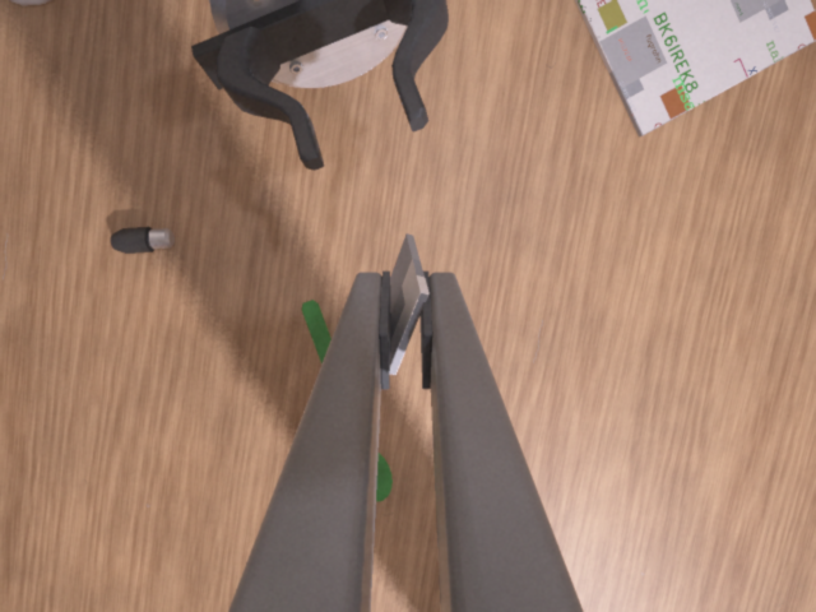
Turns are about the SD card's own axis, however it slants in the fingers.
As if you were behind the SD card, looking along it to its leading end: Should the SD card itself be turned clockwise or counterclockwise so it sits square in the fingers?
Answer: counterclockwise
